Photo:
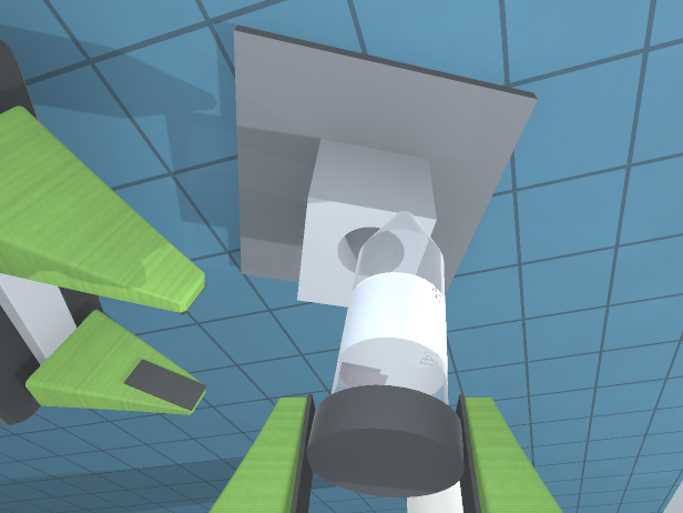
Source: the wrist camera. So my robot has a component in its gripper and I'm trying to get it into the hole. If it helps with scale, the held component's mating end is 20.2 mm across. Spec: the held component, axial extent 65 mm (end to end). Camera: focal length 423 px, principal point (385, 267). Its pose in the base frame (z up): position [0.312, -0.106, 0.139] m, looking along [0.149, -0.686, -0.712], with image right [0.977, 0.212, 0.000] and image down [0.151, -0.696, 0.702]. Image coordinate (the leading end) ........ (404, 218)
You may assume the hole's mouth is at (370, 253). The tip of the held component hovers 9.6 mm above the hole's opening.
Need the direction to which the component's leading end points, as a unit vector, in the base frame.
[0.09, -0.02, -1.00]

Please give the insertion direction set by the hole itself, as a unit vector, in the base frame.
[0.00, 0.00, -1.00]

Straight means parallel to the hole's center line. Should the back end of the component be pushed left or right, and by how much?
Right, 5°

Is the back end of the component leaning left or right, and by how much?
Left, 5°

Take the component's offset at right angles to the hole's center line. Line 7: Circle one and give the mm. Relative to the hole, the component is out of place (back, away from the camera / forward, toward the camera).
Forward, toward the camera, 21 mm

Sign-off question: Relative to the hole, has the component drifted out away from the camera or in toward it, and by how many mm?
In toward the camera, 21 mm

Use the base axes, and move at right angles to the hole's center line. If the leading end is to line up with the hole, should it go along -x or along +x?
-x

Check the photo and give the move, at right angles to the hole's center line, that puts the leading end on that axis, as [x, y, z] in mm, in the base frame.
[-5.0, -22.9, 0.0]

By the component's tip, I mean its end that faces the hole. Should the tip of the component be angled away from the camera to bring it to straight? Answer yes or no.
no

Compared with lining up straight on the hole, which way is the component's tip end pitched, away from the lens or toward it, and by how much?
Away from the lens, 2°

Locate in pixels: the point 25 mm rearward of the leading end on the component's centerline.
(399, 283)

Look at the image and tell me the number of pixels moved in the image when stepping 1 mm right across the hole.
3.1

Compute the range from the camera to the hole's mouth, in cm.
13.5 cm

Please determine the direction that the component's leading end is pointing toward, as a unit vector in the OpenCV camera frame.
[0.08, -0.67, 0.74]

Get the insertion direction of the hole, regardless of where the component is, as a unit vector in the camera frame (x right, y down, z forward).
[0.00, -0.70, 0.71]

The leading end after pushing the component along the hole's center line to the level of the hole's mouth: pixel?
(403, 197)

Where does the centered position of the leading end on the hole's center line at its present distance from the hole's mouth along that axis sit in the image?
(370, 274)
